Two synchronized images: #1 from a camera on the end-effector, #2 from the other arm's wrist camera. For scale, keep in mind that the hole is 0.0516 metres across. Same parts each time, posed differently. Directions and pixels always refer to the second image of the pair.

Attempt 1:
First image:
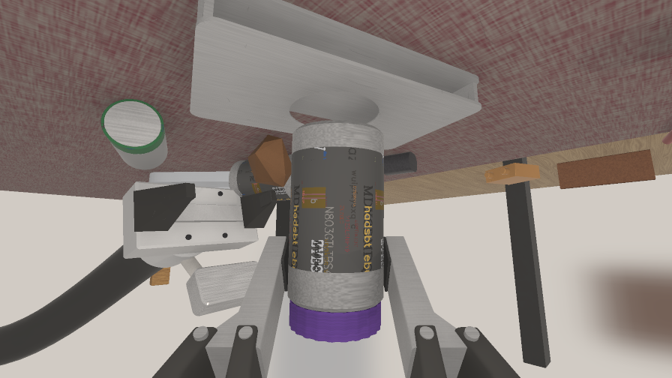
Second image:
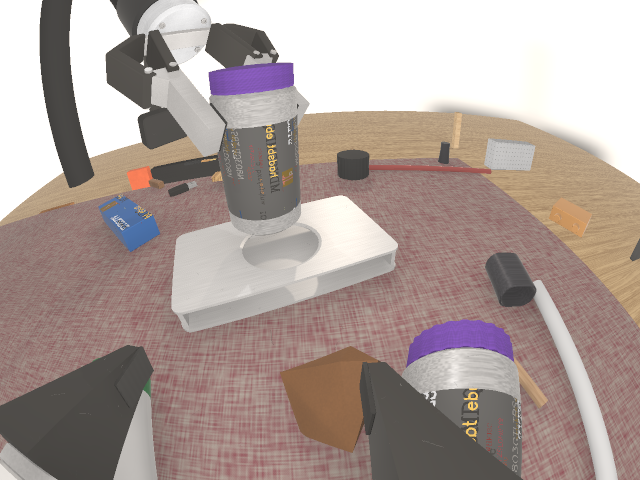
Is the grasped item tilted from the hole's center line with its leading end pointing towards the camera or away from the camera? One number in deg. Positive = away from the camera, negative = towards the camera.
+5

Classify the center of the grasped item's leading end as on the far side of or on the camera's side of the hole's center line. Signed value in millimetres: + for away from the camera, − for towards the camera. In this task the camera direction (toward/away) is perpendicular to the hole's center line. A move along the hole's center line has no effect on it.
+12.0

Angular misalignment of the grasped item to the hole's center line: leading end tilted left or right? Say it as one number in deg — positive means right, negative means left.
-2

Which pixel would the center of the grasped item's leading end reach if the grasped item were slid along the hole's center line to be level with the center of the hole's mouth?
x=269, y=235

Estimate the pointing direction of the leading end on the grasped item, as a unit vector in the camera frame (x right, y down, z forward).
[0.00, 0.78, 0.63]

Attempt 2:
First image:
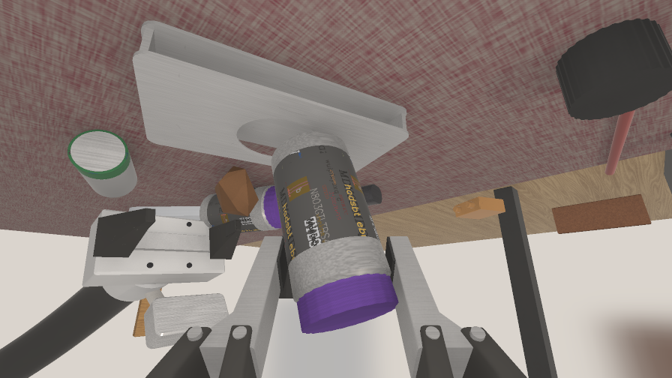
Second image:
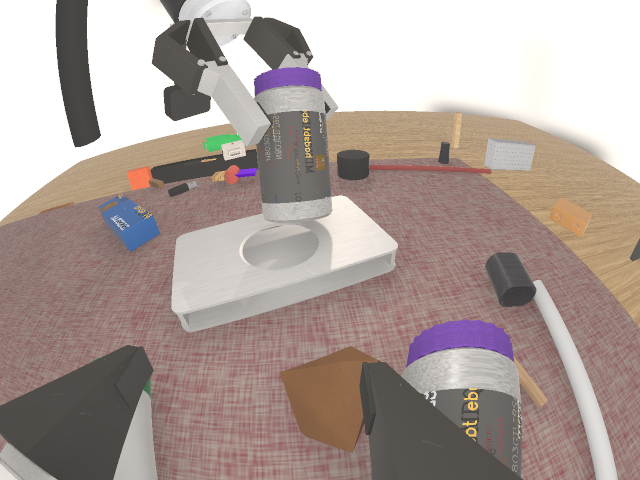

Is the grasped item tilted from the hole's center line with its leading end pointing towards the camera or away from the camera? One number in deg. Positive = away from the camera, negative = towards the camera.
-20

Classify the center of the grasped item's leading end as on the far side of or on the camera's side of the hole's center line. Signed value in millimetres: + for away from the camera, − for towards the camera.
+13.6

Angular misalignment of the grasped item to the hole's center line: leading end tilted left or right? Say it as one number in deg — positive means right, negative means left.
-2

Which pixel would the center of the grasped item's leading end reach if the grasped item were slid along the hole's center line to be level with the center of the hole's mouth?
x=299, y=229

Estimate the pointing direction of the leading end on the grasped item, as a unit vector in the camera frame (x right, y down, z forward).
[0.07, 0.96, 0.26]

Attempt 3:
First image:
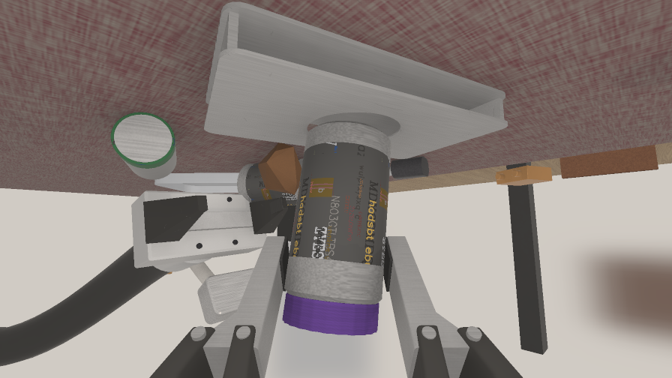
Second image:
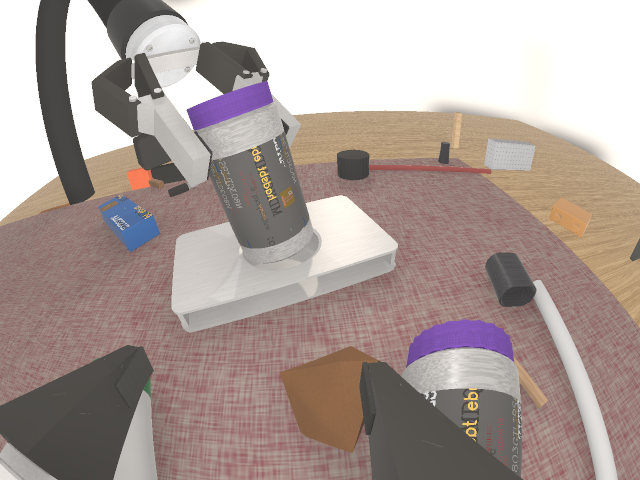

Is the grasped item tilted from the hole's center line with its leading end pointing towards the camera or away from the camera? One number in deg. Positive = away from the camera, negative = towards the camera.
-3

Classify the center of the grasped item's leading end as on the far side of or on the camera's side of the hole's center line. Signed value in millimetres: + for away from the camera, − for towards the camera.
-3.4

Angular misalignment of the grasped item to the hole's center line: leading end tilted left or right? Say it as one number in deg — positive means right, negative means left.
+10

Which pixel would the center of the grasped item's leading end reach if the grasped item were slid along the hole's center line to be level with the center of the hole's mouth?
x=279, y=246

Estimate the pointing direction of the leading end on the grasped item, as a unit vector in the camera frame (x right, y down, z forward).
[0.23, 0.81, 0.55]
